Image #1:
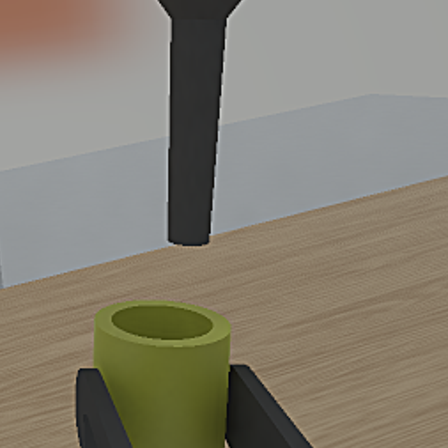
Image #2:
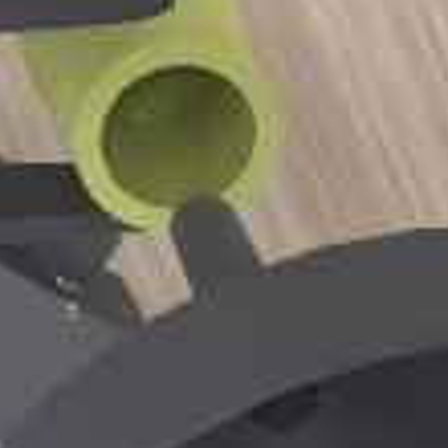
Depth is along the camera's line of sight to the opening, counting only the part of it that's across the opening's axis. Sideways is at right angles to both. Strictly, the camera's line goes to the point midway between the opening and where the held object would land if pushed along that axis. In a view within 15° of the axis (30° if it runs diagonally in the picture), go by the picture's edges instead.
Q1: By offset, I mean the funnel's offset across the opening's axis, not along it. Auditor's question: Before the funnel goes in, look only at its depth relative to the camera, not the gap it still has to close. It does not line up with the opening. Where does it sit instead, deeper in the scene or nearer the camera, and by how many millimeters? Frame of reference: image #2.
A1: Deeper in the scene, 2.7 mm
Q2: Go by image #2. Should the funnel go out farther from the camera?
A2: No
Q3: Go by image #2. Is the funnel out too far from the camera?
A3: Yes
